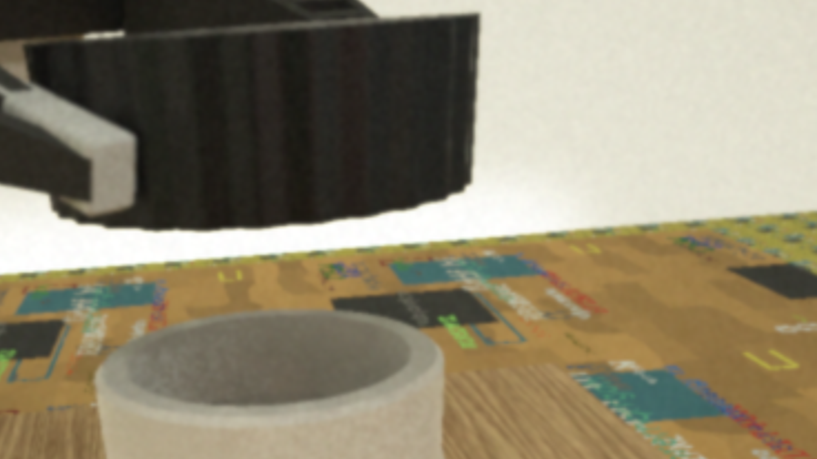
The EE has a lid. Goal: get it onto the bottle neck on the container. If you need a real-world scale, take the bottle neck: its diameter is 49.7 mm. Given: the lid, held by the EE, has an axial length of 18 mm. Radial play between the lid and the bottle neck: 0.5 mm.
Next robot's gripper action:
It's lined up and straight, so push it straight on.
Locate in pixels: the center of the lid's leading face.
(260, 190)
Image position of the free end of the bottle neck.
(268, 354)
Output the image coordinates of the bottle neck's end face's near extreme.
(271, 415)
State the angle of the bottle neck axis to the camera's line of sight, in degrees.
72°
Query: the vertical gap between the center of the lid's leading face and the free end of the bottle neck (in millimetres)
22 mm
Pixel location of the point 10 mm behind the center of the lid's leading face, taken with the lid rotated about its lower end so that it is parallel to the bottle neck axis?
(255, 104)
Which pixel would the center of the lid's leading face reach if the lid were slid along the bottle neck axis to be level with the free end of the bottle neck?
(270, 354)
